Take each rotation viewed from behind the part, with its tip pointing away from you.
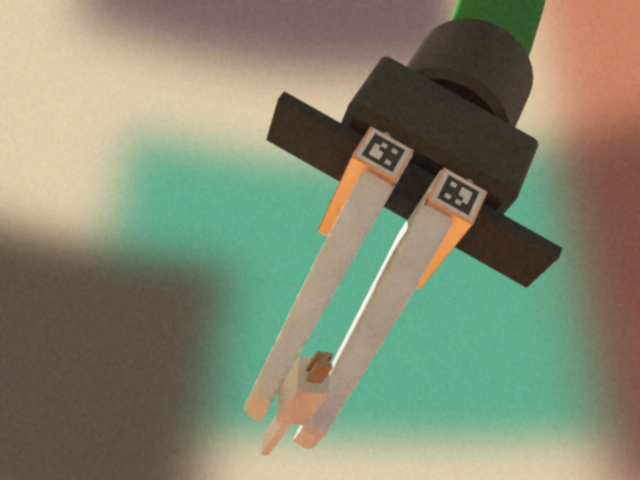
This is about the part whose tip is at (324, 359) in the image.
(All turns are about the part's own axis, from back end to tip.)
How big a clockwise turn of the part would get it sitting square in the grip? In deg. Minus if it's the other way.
-25

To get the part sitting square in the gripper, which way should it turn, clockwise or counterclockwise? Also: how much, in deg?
counterclockwise, 25°
